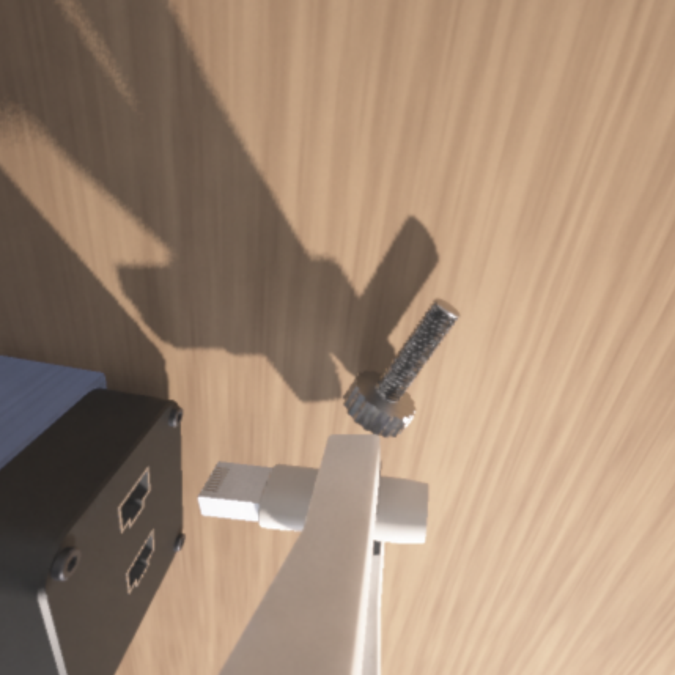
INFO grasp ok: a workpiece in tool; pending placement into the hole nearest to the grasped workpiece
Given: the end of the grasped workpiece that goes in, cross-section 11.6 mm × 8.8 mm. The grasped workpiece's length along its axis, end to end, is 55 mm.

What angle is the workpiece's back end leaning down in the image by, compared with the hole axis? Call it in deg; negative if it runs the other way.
-1
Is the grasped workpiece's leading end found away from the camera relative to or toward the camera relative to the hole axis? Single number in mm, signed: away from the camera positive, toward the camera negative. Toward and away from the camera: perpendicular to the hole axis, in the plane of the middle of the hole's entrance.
2
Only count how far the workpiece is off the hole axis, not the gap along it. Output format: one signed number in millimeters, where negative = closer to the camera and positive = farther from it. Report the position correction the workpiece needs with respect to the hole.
-2
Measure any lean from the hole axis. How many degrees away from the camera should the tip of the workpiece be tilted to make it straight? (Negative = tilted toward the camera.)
-8°
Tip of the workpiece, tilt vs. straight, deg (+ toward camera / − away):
-8°
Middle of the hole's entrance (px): (135, 498)
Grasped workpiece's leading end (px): (209, 487)
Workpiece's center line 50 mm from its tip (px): (405, 509)
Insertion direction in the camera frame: [-0.97, -0.18, -0.14]
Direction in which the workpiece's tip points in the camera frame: [-0.99, -0.12, -0.02]
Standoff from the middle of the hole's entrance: 16 mm
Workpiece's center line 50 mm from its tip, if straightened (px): (401, 513)
